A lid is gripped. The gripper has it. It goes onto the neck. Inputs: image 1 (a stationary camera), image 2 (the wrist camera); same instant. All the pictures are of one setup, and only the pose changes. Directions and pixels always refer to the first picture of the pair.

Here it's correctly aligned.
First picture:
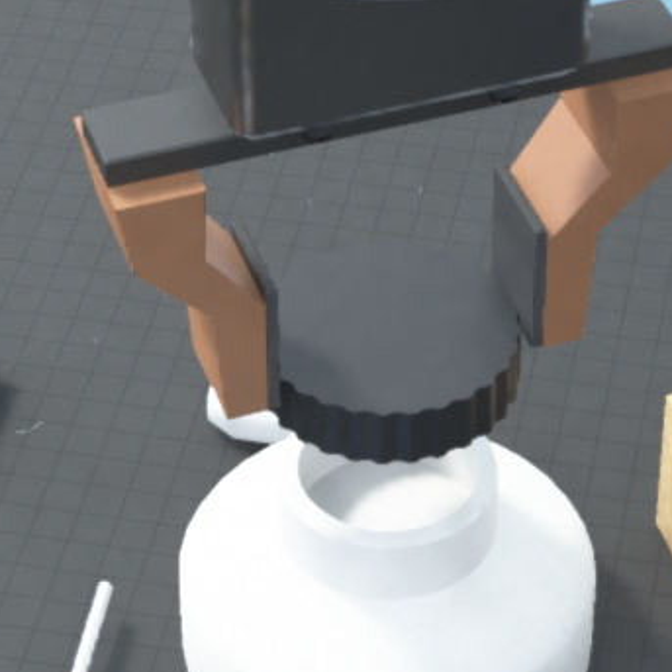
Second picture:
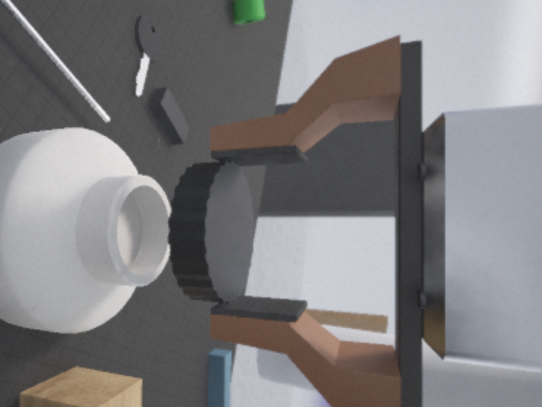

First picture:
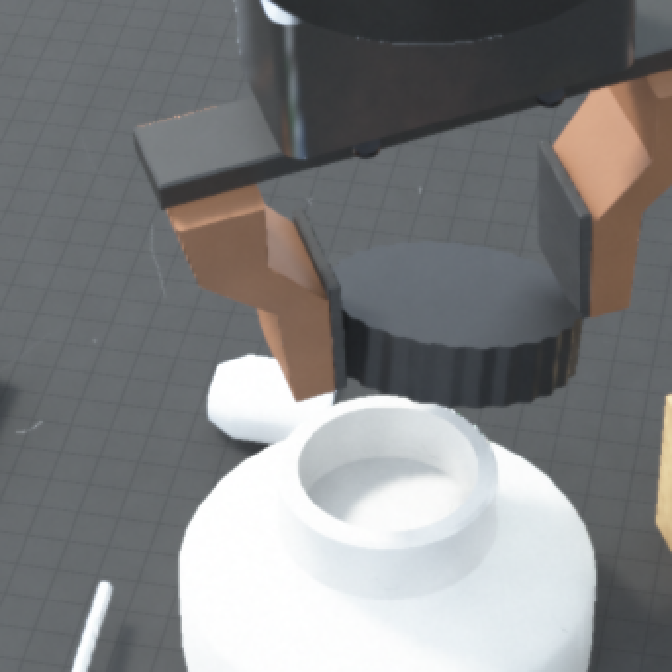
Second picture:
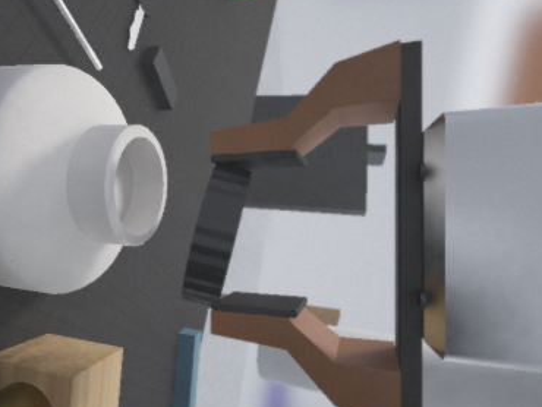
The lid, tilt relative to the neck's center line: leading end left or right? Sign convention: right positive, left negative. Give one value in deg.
-4.5
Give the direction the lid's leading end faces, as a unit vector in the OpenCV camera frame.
[-0.07, 0.92, 0.40]

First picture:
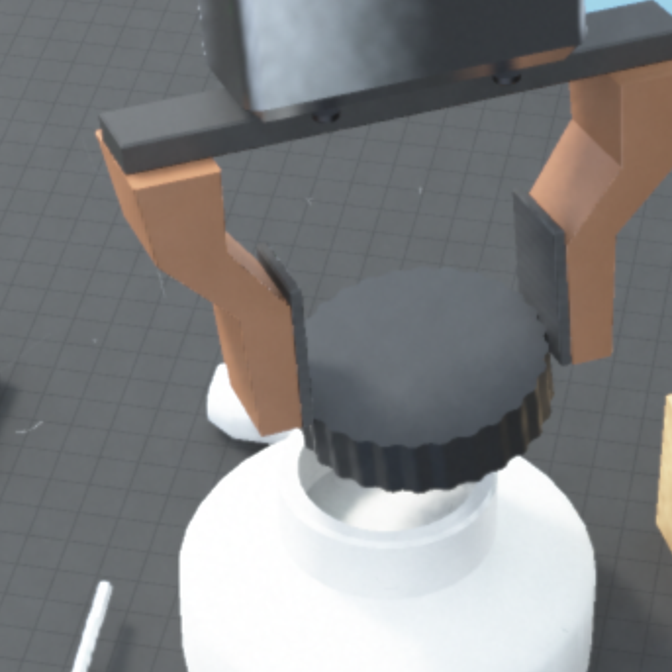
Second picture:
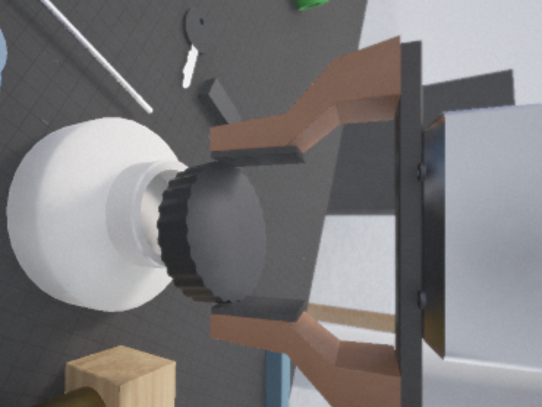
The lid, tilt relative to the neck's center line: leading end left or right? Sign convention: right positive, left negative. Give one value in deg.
6.5
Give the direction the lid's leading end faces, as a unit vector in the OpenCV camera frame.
[0.14, 0.74, 0.65]

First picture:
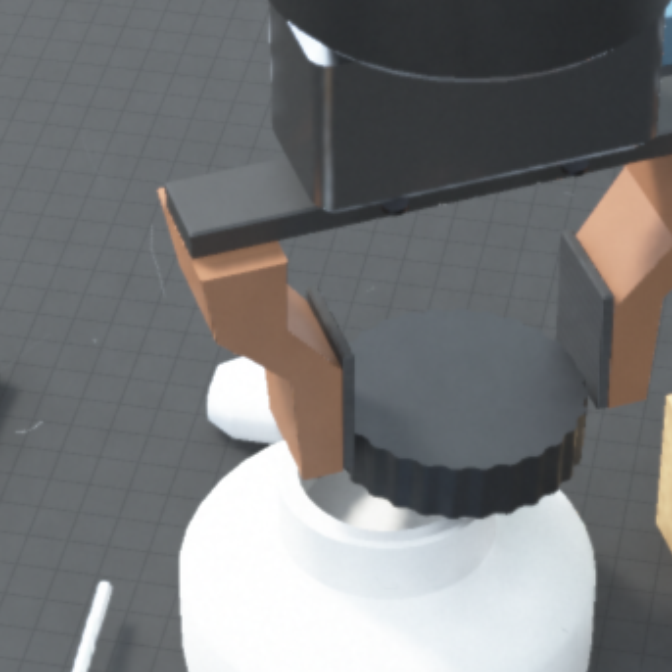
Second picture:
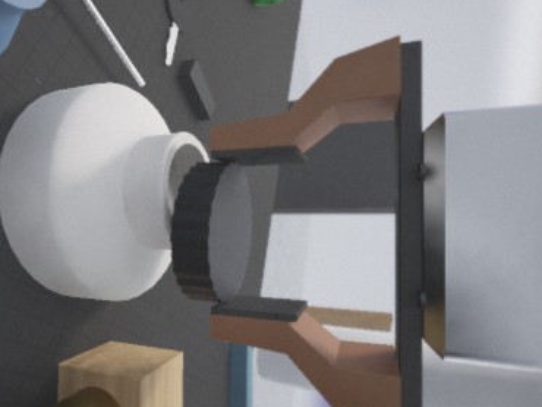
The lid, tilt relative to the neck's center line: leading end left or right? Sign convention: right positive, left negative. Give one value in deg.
-1.8
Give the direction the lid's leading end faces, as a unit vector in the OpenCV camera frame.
[-0.01, 0.81, 0.59]

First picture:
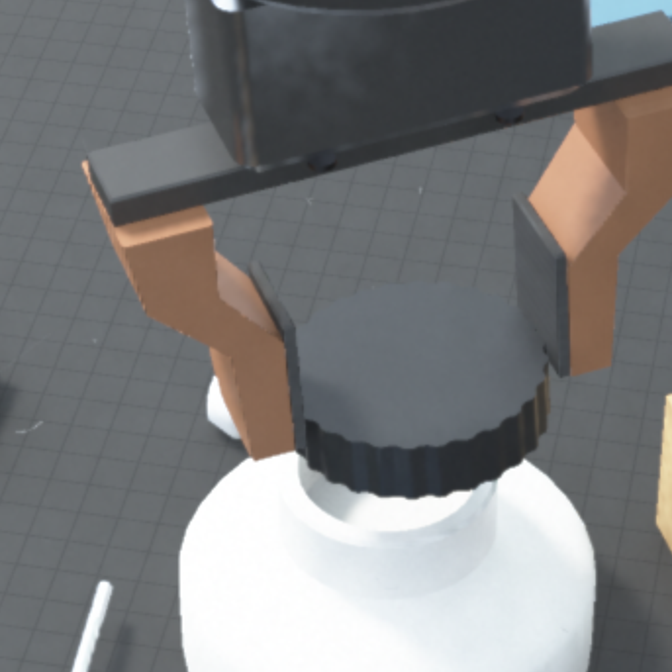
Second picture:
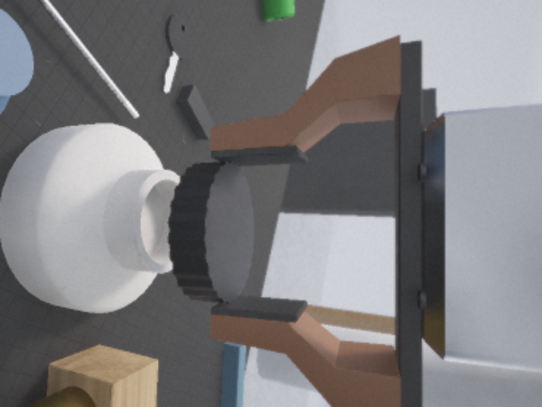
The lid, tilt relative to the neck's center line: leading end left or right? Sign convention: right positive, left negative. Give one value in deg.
3.8
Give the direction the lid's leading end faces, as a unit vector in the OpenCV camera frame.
[0.09, 0.80, 0.59]

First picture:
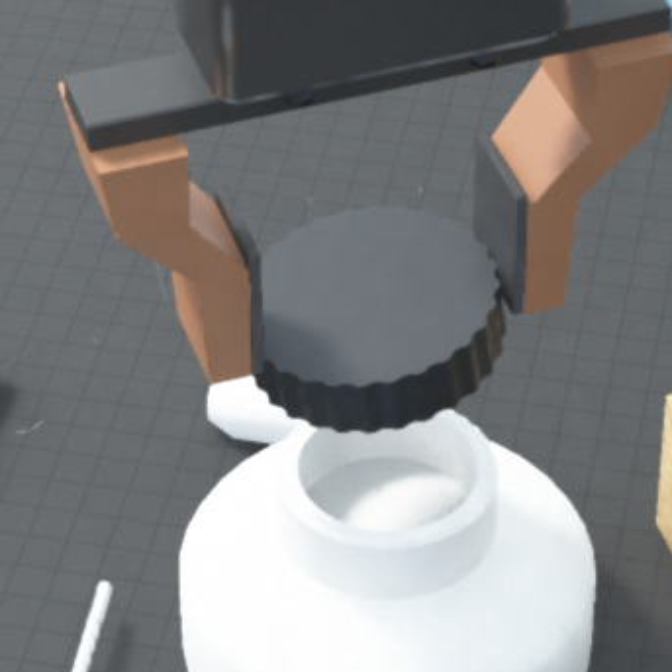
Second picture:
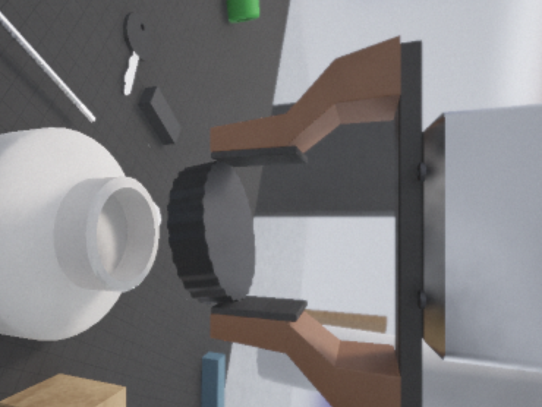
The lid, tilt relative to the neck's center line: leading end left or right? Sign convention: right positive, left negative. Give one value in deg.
7.7
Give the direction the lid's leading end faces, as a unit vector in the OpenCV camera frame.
[0.16, 0.74, 0.66]
